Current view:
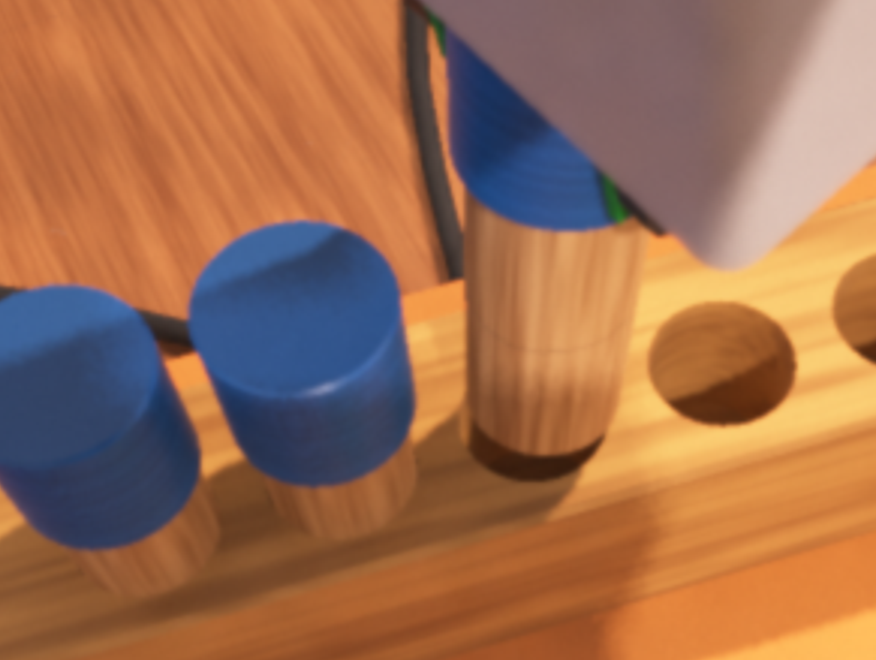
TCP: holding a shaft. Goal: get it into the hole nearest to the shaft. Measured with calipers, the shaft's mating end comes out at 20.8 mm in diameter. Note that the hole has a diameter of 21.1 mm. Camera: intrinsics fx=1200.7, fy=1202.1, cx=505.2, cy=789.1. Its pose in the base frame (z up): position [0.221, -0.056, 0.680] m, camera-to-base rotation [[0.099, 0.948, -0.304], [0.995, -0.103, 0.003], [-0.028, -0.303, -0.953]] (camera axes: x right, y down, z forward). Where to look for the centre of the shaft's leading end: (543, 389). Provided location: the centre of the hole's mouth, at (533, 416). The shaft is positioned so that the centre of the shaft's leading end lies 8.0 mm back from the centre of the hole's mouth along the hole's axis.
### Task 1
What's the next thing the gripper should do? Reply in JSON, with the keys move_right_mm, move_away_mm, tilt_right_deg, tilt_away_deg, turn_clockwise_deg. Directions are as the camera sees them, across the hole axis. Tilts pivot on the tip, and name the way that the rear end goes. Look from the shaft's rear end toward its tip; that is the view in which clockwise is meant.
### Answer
{"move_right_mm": -1.3, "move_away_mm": 1.4, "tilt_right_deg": -3, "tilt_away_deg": -2, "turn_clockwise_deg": 0}

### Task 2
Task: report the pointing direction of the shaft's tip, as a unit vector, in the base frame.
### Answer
[0.03, -0.06, -1.00]

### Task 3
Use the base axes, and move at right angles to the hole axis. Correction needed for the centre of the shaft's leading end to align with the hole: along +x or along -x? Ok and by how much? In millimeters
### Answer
2 mm -x

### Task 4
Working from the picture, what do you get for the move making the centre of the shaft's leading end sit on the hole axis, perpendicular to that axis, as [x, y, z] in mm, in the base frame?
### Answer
[-1.5, -1.2, 0.0]

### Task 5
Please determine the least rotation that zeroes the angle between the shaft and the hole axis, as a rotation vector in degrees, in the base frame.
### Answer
[3, 2, 0]

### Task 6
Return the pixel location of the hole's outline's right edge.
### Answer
(609, 415)

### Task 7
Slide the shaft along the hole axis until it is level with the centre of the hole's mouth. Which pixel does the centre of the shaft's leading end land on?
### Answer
(543, 425)

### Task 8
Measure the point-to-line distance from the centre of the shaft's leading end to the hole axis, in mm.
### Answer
2
